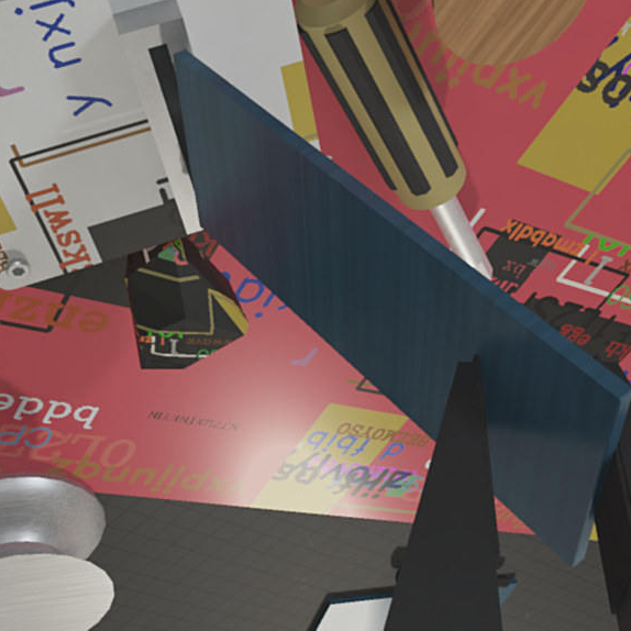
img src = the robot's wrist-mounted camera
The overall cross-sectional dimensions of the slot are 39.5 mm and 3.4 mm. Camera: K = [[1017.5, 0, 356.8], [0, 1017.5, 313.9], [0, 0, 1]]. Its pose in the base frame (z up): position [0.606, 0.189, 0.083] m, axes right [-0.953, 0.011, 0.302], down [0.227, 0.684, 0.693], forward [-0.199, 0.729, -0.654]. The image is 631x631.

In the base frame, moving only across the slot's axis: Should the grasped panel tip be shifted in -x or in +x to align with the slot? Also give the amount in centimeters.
0.06 cm +x

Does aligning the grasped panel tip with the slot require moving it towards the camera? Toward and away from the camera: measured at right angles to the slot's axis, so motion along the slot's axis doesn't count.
no

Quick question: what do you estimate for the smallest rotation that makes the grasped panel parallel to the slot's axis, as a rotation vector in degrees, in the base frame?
[0, 22, 0]

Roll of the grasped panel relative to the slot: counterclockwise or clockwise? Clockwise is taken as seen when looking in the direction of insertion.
clockwise

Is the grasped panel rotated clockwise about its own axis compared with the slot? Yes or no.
yes

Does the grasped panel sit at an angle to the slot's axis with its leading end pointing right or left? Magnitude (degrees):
22 degrees left

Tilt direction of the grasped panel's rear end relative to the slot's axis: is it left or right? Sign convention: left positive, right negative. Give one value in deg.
-22

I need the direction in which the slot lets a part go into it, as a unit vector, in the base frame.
[0.00, 0.00, -1.00]

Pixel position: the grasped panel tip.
[192, 143]

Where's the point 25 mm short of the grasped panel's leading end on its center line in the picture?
[272, 211]

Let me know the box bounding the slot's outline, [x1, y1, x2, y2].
[147, 43, 217, 214]

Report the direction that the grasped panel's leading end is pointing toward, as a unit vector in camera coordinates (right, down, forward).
[-0.64, -0.55, 0.54]

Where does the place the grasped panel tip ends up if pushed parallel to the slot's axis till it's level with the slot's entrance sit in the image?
[188, 130]

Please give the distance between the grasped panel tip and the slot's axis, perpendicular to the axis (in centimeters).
0.11
